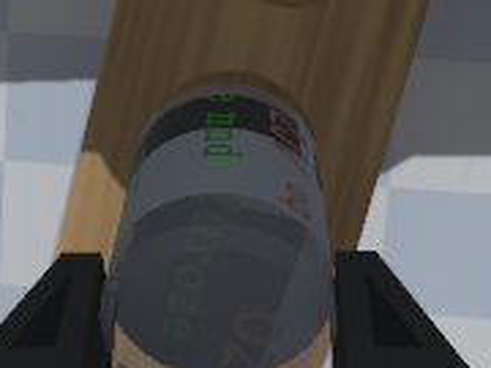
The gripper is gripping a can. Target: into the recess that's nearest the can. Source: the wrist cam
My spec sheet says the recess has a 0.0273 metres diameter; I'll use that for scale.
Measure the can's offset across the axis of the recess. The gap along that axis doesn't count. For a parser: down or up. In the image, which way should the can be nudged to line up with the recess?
down

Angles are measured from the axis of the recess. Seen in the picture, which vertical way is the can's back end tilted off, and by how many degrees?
Down, 20°

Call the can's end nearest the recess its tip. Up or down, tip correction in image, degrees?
Down 20°

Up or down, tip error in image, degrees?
Up 20°
